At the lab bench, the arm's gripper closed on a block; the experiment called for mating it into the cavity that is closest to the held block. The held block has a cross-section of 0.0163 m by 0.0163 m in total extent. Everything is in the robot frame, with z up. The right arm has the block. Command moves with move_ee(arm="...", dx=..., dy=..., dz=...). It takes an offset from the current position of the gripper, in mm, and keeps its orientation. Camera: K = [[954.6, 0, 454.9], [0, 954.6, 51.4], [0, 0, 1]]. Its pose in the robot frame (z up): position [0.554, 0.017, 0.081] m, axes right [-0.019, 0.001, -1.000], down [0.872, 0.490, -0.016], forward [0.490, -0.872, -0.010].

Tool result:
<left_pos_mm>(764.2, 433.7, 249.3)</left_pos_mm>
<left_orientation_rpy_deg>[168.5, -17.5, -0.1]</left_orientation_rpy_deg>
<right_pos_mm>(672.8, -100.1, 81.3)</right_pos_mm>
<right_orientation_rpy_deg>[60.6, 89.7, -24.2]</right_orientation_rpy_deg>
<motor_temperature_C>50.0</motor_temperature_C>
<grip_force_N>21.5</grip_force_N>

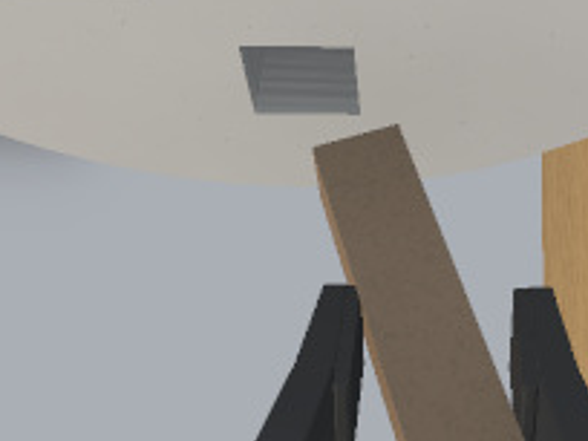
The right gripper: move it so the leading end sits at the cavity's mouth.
move_ee(arm="right", dx=-9.9, dy=-11.9, dz=11.6)
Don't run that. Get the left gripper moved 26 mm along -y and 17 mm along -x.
move_ee(arm="left", dx=-17.0, dy=-26.0, dz=0.0)
